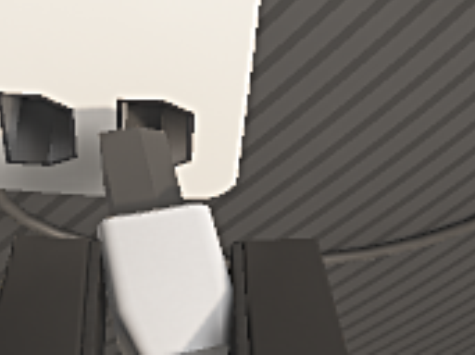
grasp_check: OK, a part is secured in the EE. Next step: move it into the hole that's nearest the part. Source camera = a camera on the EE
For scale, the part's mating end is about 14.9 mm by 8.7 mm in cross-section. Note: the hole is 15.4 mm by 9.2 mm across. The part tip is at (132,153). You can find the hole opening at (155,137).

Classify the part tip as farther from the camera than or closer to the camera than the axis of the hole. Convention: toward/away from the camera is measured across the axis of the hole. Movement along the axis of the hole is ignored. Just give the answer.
Closer
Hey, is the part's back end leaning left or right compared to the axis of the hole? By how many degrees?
Right, 13 deg
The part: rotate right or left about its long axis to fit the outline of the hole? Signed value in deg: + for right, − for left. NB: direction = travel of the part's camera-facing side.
1
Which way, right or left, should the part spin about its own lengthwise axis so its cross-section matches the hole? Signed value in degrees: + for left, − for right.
-1
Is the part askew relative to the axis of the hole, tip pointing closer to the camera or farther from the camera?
Closer
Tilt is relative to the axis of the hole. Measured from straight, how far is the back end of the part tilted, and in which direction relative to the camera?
7°, away from the camera
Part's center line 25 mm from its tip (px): (172,318)
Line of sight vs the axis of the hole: 52 deg
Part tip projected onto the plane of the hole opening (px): (133,128)
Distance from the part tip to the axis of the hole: 3.6 mm
